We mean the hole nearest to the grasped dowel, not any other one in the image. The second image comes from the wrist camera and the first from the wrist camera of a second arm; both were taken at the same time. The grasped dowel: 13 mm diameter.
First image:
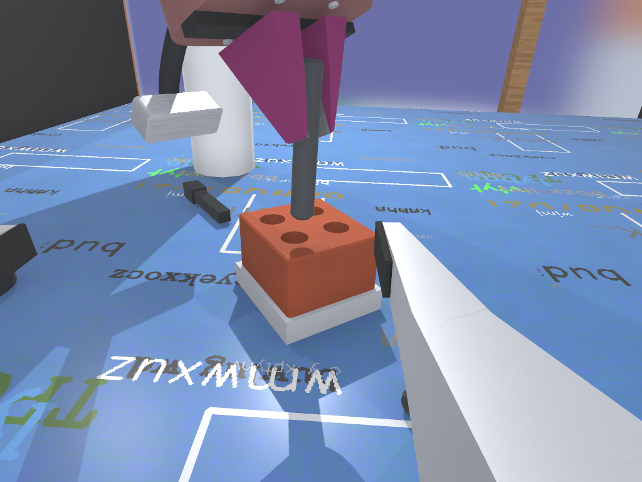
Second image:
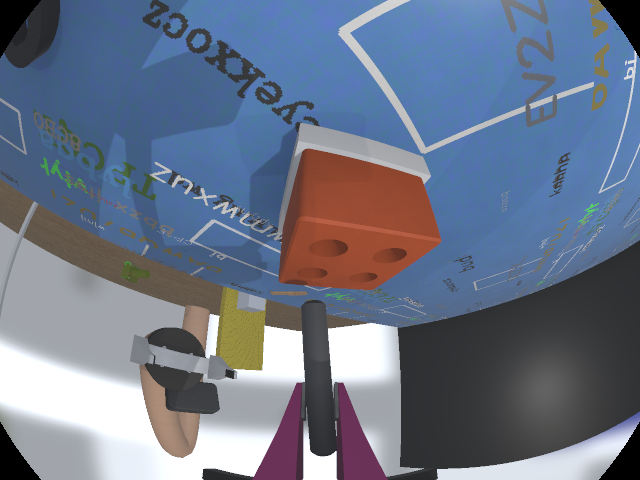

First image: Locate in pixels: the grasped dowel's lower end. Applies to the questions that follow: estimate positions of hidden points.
[301, 217]

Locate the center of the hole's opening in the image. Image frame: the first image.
[294, 237]

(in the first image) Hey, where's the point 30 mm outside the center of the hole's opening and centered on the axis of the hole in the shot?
[294, 188]

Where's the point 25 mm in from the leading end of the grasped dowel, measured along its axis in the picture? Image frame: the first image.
[304, 173]

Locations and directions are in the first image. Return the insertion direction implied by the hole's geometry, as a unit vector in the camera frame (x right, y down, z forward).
[-0.03, 0.89, 0.46]

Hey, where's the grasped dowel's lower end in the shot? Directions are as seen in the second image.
[313, 302]

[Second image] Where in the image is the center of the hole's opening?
[312, 273]

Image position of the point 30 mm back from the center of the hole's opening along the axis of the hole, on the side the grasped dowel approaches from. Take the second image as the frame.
[311, 330]

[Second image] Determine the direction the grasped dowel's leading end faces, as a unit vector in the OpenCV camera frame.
[-0.07, -0.86, 0.50]

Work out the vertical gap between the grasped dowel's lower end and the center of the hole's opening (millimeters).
14.4

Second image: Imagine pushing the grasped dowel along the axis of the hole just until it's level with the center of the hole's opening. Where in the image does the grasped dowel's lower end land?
[313, 276]

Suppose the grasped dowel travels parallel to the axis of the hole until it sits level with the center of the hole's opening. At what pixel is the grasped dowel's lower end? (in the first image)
[301, 240]

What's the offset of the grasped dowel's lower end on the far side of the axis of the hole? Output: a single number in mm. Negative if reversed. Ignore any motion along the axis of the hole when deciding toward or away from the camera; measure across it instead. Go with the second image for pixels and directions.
5.3

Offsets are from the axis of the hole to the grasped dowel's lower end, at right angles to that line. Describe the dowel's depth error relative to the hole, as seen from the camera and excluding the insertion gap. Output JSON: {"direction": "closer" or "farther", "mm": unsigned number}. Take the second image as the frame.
{"direction": "farther", "mm": 5.3}

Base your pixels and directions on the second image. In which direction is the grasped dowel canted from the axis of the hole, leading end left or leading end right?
Left

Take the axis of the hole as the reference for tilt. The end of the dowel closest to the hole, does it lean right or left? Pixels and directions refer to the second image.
It leans left.

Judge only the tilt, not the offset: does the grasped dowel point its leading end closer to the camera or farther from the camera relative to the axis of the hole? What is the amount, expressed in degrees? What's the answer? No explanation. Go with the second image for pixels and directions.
1° farther

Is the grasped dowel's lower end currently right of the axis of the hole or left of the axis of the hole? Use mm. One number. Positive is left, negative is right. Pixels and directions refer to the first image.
-4.0

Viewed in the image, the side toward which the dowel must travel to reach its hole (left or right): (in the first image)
Left

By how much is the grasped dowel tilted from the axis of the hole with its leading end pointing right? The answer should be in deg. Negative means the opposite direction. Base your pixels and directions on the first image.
-2

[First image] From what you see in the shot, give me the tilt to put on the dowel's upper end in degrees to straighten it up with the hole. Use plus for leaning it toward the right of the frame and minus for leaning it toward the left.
-2°
